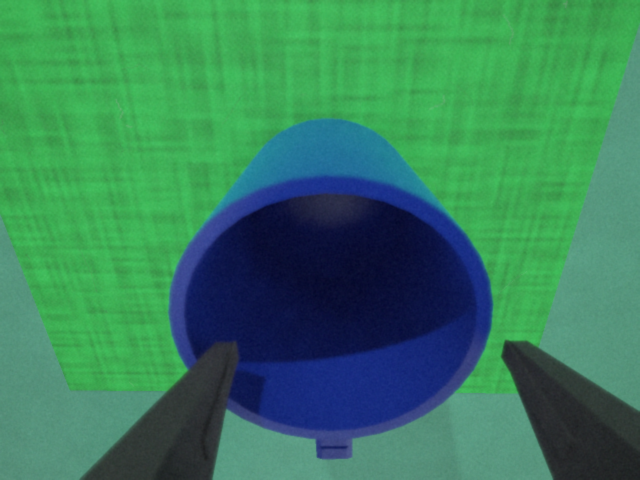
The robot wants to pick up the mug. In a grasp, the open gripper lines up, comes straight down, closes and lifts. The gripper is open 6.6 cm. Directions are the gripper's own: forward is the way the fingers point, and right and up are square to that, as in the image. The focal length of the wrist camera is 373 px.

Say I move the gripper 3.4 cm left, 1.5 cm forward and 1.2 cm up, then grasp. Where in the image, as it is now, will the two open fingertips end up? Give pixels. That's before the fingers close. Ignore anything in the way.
[121, 280] and [360, 278]

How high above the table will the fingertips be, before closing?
6.3 cm

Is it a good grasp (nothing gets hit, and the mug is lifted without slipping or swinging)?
Yes

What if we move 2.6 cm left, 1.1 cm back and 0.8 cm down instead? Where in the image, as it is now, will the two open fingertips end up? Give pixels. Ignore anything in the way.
[123, 408] and [403, 407]

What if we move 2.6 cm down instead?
[248, 421] and [485, 420]

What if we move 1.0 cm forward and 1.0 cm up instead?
[241, 294] and [492, 292]

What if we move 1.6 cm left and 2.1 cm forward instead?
[199, 301] and [416, 299]

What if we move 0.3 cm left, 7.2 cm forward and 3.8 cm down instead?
[273, 307] and [415, 305]
